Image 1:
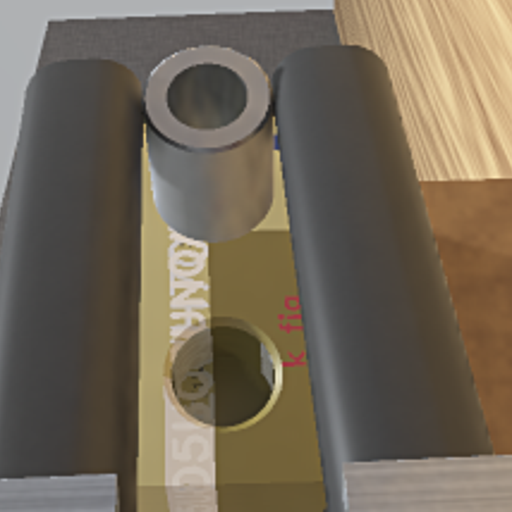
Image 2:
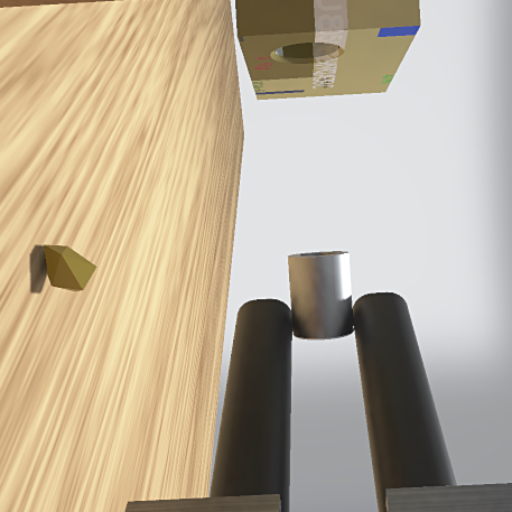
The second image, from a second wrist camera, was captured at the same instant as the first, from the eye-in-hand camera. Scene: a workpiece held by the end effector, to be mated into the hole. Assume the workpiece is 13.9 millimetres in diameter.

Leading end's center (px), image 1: (213, 189)
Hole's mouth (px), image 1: (222, 372)
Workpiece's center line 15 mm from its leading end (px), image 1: (208, 113)
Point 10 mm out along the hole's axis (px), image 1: (221, 343)
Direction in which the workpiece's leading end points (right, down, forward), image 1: [0.06, 0.67, 0.74]
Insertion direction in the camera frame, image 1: [0.06, 0.61, 0.79]
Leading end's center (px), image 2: (318, 254)
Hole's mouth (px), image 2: (307, 53)
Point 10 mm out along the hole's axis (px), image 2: (310, 99)
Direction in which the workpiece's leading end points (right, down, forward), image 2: [-0.07, -1.00, -0.06]
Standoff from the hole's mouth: 43.9 mm
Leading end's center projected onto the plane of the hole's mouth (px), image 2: (306, 59)
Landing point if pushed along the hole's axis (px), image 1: (222, 341)
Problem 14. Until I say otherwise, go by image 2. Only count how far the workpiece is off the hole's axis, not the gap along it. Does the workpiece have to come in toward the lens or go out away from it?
in
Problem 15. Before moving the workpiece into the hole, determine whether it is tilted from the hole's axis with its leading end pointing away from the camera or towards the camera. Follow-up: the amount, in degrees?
Towards, 4°
